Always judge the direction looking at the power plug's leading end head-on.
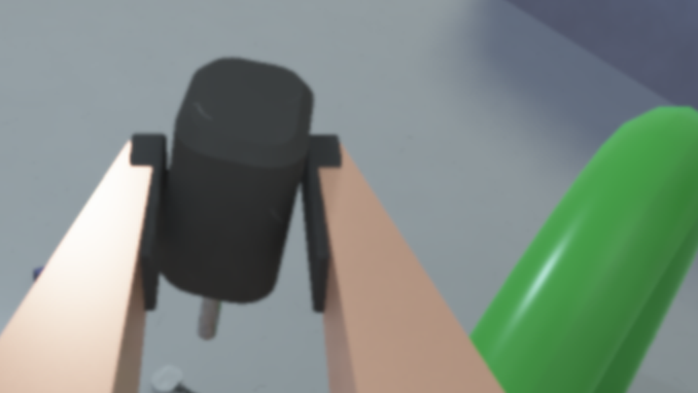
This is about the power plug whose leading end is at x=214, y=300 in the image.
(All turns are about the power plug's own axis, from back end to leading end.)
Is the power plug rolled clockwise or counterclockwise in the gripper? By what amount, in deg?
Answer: Counterclockwise, 9°
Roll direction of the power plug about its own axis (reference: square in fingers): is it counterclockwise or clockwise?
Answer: Counterclockwise
